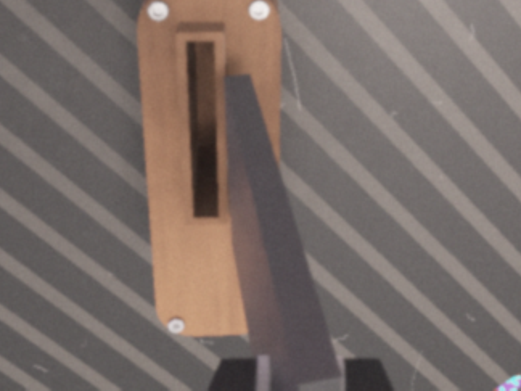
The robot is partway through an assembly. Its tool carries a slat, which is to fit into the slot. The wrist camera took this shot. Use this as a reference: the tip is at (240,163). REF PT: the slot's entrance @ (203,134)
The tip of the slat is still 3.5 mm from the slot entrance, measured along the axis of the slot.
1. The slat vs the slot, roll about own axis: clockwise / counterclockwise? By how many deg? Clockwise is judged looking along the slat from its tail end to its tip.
counterclockwise, 1°
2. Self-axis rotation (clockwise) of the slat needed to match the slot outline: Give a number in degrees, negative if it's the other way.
1
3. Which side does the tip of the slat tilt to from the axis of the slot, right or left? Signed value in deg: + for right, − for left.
-8
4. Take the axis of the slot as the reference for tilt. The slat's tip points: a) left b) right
a
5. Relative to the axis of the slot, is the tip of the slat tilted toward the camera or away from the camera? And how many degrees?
toward, 1°
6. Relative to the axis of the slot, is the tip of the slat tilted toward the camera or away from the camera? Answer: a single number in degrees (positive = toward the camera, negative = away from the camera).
1
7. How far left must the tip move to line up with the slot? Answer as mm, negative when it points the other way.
9.4
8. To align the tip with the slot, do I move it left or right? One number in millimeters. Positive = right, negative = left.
-9.4
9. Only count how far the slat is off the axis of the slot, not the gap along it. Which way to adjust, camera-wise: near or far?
Near.
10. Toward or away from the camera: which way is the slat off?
Away from the camera
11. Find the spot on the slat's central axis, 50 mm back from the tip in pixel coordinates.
(276,321)
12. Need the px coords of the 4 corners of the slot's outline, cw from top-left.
(185,41), (214,40), (219,217), (192,218)
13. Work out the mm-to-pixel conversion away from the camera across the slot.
3.4
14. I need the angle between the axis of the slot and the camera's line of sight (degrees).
33°
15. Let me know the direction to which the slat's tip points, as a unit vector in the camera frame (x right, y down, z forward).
[-0.20, -0.41, 0.89]
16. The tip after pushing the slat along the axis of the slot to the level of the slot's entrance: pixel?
(240,155)
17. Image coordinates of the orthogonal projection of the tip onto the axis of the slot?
(202,142)
